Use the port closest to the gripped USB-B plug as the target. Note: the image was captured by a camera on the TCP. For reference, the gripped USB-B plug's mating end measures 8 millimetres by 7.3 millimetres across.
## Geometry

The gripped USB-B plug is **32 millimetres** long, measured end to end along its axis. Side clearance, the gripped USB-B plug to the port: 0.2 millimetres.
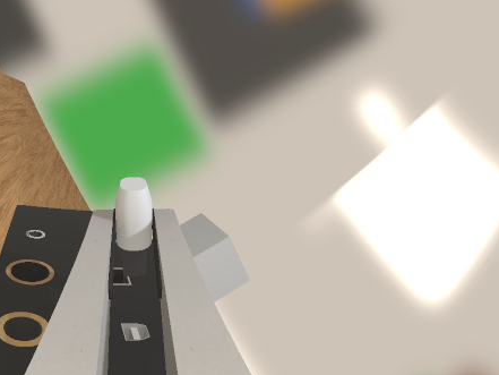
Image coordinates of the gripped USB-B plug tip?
x=134, y=268
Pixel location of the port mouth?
x=135, y=331
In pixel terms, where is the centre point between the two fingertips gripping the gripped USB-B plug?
x=133, y=213
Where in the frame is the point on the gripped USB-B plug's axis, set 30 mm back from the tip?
x=133, y=189
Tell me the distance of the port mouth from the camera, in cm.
12.2 cm
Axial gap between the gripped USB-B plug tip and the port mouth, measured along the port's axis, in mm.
19.7 mm
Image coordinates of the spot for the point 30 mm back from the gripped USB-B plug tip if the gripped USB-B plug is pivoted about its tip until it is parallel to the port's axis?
x=146, y=182
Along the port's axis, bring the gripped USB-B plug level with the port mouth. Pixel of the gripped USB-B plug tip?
x=128, y=314
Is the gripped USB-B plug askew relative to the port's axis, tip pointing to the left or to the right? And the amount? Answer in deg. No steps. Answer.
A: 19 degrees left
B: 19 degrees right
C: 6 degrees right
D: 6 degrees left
C
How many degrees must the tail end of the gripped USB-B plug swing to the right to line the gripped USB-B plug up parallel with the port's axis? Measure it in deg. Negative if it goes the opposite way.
6
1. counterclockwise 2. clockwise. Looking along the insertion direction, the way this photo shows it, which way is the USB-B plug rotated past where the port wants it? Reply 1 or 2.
2
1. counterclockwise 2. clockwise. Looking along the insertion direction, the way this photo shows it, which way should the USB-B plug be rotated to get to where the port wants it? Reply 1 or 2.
1
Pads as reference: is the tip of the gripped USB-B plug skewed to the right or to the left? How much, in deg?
0 degrees
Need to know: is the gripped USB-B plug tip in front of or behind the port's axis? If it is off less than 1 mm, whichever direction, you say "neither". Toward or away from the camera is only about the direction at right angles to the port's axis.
Behind
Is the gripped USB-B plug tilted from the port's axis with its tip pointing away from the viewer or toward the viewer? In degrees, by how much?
Away, 13 degrees
